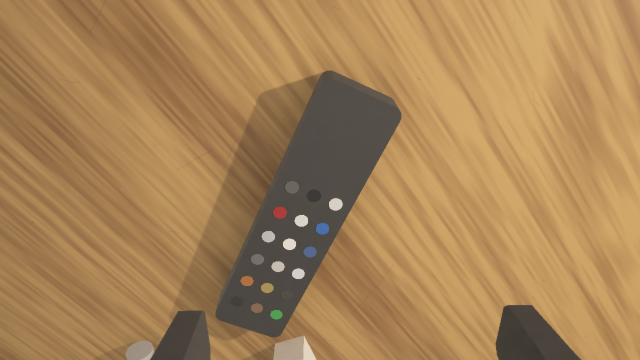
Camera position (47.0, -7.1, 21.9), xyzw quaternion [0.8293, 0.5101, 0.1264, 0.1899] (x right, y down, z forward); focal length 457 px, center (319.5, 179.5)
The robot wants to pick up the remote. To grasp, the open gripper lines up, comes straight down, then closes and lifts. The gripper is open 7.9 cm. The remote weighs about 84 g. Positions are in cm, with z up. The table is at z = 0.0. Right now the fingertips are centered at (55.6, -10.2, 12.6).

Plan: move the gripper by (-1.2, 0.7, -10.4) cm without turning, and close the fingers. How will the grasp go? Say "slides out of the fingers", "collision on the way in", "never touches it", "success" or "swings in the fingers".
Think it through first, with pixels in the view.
Open fingertips: (253, 140) and (423, 138)
Their height above the table: 2.2 cm
Way in: clear.
Between the pads: nothing. They close 0.6 cm short of it.
Answer: never touches it

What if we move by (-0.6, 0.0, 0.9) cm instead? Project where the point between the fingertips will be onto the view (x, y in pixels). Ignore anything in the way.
(347, 339)

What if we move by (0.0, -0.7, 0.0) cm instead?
(331, 336)

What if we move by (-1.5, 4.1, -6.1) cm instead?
(427, 135)
